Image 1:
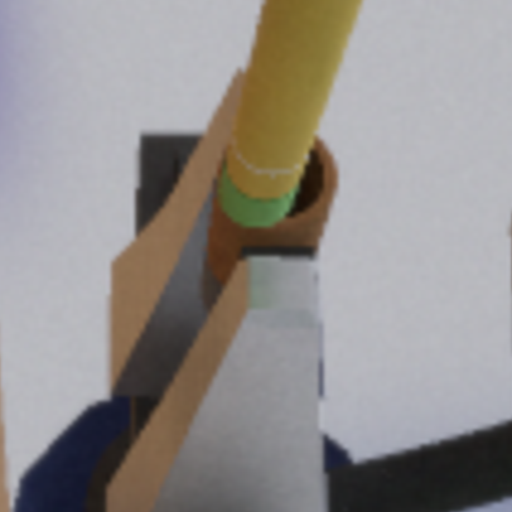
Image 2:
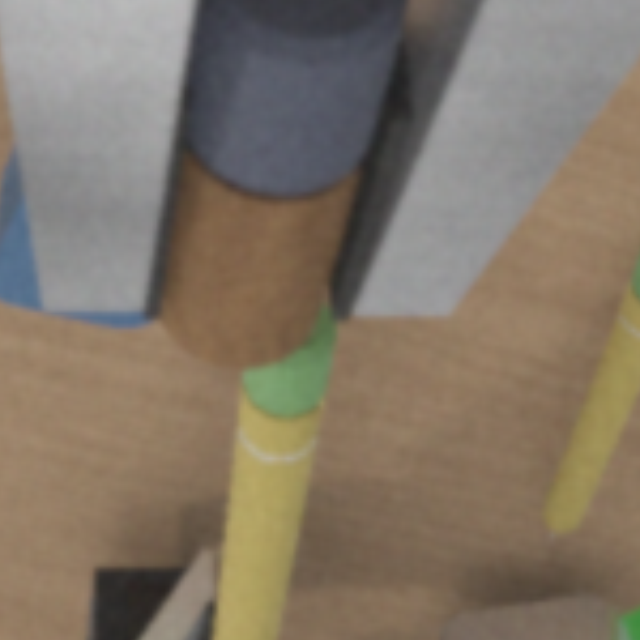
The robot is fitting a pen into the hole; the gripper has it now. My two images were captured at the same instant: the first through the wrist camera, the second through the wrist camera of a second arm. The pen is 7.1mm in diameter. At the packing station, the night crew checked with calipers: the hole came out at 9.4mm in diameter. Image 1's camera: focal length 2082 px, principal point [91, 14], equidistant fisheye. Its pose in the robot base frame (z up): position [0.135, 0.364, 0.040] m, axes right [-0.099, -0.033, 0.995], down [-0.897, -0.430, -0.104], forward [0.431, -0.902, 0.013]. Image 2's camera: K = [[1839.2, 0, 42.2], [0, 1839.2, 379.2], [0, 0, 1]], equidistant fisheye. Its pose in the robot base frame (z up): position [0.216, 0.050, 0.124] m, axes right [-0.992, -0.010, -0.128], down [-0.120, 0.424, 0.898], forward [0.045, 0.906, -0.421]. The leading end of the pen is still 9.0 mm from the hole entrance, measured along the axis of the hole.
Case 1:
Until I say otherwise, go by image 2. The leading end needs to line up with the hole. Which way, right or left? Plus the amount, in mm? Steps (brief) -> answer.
Leading end at [293, 322], hole at [236, 299]
Gap along the axis ≈ 9.0 mm
Pushed straight in, it lands at [309, 264]
Its miss has a component of 62.6 px right
Scale that way ≈ 13.48 px/mm
Offset = 62.6 / 13.48 = 4.6 mm
So: Left, 4.6 mm
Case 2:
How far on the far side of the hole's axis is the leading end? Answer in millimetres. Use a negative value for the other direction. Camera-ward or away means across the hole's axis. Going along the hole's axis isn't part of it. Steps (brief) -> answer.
Image 2: leading end at [293, 322], hole at [236, 299]
Image 1: leading end at [254, 195], hole at [278, 174]
Let g be the gap along the axis, d the offset away from image 2's camera, and s the offset to the right in image 2
s ≈ 4.6 mm
In image 2 it looks 0.8 mm out along the axis: 0.51 g - 0.86 d + 0.03 s = 0.8
In image 1 it looks -1.8 mm across the axis (right is positive): -0.88 d + 0.47 s = -1.8
Solving: g = 8.9 mm, d = 4.5 mm
So: 4.5
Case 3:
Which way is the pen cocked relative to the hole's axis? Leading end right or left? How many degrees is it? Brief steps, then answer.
Leading end at [293, 322]
50 mm back along its center line: [257, 562]
If it were straight, that would be at [227, 556]
The difference has a component of 30.3 px right
At about 9.67 px/mm, that's 30.3 / 9.67 = 3.1 mm
Its rear end leans asin(3.1 / 50) = 4° that way, so its leading end points left
So: Left, 4°
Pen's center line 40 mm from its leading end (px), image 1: [300, 42]
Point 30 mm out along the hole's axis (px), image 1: [307, 50]
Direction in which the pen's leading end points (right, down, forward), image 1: [-0.01, 0.38, 0.93]
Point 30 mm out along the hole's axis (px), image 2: [199, 468]
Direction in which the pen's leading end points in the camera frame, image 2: [-0.05, -0.47, -0.88]
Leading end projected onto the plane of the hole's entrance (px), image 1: [248, 227]
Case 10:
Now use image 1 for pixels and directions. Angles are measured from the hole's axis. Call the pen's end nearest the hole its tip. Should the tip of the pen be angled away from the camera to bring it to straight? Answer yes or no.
no
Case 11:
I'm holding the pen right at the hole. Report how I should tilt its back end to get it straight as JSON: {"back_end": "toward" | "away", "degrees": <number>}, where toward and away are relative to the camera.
{"back_end": "away", "degrees": 3}
